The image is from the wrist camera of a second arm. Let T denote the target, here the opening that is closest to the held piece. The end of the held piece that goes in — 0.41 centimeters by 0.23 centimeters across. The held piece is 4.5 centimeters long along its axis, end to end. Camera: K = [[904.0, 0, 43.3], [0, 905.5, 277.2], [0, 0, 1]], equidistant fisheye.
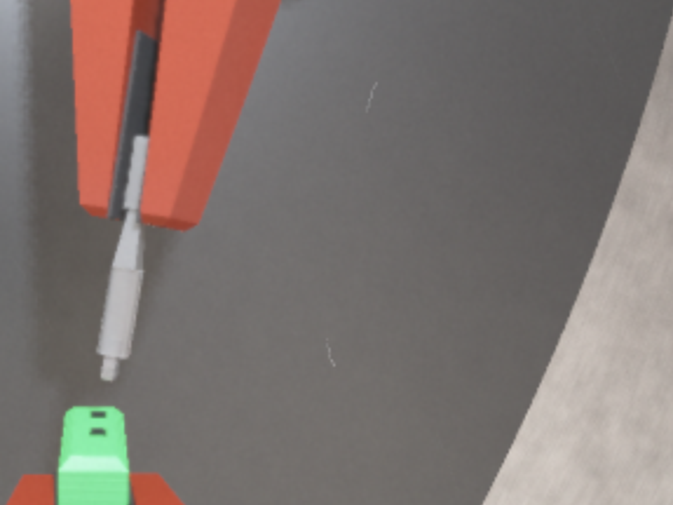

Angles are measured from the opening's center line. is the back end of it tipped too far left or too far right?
right
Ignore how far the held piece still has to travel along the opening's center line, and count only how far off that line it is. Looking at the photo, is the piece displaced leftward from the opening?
No
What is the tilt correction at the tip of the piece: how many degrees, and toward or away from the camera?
5° away from the camera
